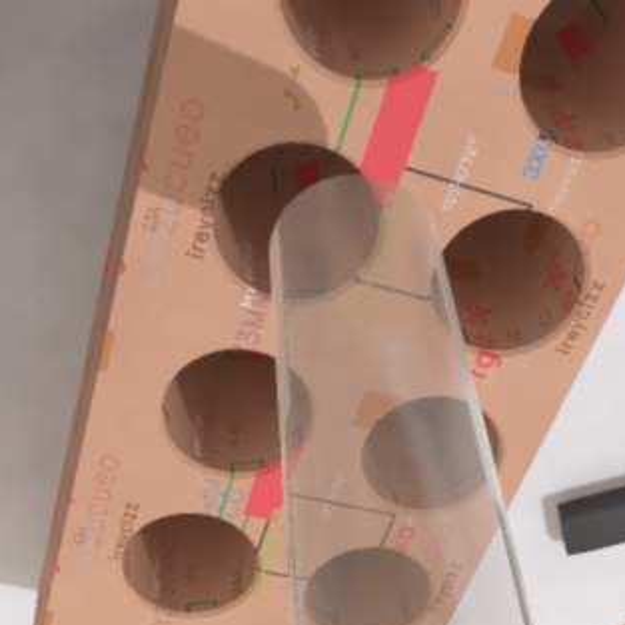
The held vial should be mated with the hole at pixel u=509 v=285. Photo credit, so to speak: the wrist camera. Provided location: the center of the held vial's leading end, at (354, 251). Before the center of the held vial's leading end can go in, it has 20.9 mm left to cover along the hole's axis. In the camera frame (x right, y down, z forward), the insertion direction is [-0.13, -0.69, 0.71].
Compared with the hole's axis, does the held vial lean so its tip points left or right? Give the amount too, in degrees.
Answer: 2° right
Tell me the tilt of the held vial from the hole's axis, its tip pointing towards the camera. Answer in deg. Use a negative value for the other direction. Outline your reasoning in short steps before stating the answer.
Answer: Tip at (354, 251)
50 mm back along its center line: (386, 462)
If it were straight, that would be at (395, 447)
The difference has a component of 12.4 px away from the camera
At about 6.55 px/mm, that's 12.4 / 6.55 = 1.9 mm
Its back end leans asin(1.9 / 50) = 2° that way, so its tip points towards the camera
=> 2
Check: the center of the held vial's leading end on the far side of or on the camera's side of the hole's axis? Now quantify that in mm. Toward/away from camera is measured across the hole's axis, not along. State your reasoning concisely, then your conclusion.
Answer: Tip at (354, 251), hole at (509, 285)
Gap along the axis ≈ 20.9 mm
Pushed straight in, it lands at (341, 190)
Its miss has a component of 143.6 px towards the camera
Scale that way ≈ 5.33 px/mm
Offset = 143.6 / 5.33 = 26.9 mm
=> 26.9 mm to the camera's side
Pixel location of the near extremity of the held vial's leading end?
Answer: (329, 183)
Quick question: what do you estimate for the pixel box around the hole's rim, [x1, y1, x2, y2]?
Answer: [431, 211, 585, 352]
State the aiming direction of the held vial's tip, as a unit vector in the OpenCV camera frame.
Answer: [-0.11, -0.72, 0.68]
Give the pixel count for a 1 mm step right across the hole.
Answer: 5.7
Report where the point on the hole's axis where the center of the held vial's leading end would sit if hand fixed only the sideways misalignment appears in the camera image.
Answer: (533, 348)
